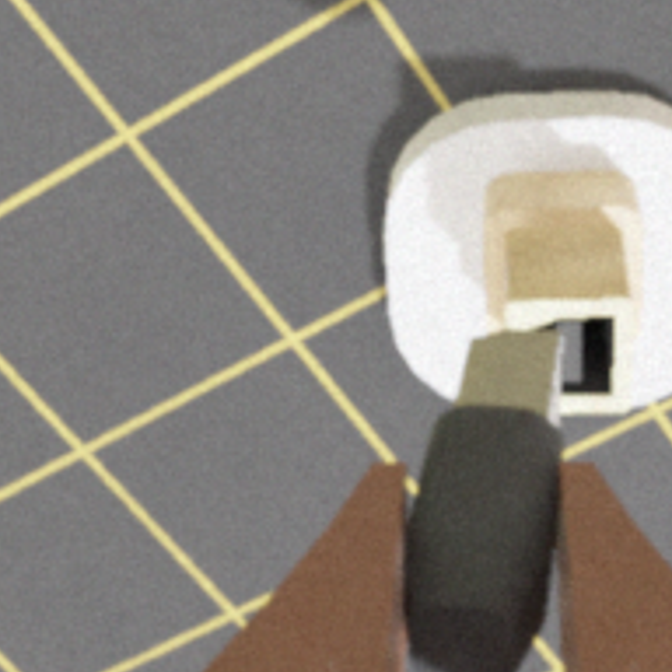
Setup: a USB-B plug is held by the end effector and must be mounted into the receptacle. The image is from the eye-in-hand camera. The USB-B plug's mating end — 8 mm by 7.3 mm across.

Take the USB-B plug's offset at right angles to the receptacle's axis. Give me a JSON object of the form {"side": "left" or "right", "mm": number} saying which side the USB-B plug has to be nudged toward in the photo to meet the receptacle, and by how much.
{"side": "right", "mm": 5}

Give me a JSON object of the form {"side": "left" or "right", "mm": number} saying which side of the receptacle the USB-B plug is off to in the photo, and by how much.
{"side": "left", "mm": 5}

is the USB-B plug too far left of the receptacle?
yes

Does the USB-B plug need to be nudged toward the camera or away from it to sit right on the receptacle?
Away from it

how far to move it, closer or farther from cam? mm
farther, 8 mm

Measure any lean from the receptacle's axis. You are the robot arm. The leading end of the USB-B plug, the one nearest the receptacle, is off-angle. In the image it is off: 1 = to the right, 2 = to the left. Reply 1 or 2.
1
